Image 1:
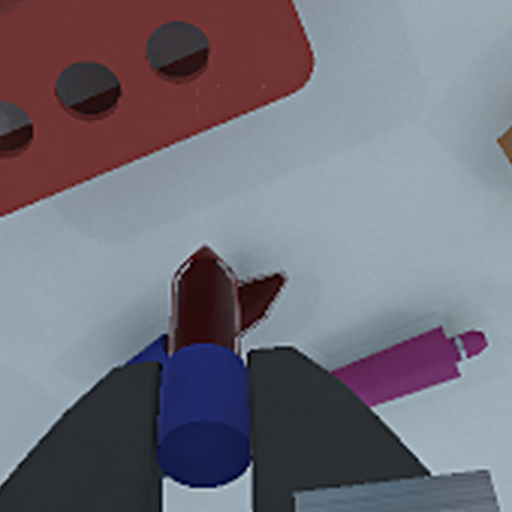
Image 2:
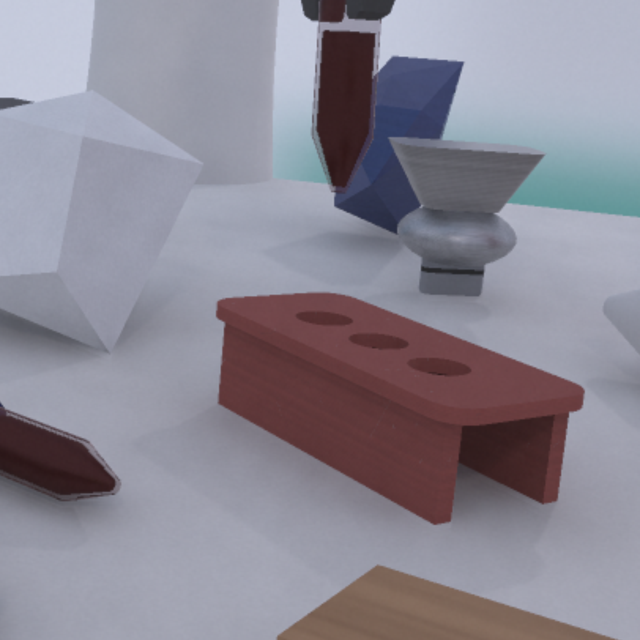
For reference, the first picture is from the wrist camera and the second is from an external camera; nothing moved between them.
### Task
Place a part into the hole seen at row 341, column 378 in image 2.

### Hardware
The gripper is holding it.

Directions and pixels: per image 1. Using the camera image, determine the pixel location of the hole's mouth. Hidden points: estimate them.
(88, 91)

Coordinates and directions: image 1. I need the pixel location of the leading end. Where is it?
(205, 252)

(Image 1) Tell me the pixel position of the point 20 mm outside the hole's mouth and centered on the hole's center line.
(87, 156)

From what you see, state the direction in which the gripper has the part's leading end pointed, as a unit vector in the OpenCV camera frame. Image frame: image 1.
[-0.09, -0.64, 0.77]

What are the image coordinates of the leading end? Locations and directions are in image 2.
(338, 192)

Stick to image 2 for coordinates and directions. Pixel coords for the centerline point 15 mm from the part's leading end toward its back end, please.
(345, 84)

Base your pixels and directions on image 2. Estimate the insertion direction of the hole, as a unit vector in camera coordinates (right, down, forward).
[-0.09, 0.98, 0.20]

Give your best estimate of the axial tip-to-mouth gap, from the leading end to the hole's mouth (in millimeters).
25.2

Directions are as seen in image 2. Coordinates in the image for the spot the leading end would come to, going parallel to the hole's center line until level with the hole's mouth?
(321, 365)

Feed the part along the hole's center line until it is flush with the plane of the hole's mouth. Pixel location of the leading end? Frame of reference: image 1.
(193, 164)

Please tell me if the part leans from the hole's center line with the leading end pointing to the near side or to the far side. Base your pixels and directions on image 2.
near side

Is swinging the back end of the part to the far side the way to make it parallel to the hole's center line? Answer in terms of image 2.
no

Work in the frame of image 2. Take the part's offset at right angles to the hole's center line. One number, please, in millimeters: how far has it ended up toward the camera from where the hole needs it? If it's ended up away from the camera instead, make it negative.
+17.7 mm

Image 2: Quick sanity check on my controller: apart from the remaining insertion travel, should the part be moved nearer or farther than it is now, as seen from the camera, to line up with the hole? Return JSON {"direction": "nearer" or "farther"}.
{"direction": "farther"}

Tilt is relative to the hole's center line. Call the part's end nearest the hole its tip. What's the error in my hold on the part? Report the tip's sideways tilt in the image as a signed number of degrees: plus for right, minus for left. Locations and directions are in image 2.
2.0°

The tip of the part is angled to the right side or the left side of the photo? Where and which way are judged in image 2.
It is angled to the right side.

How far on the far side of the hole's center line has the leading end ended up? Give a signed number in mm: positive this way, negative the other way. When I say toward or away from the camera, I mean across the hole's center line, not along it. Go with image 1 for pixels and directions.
+12.5

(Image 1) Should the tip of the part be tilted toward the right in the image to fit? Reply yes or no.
no

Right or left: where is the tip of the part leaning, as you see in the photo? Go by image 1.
right

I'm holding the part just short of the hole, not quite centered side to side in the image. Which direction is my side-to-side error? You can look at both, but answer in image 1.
Rightward.
